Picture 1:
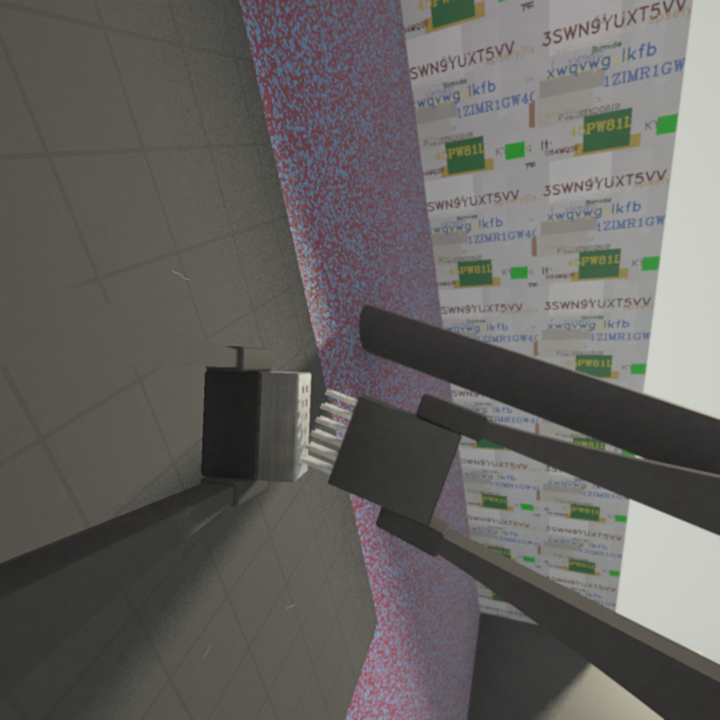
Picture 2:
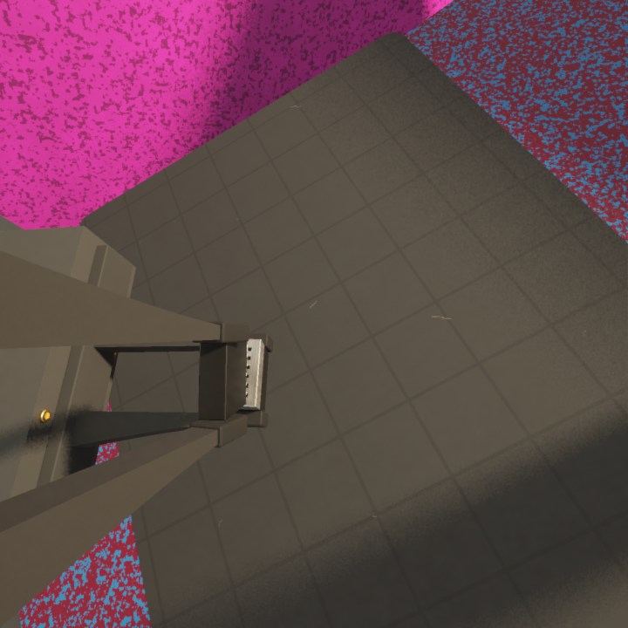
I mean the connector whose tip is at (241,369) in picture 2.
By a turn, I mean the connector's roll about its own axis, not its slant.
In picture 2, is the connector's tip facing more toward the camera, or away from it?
away
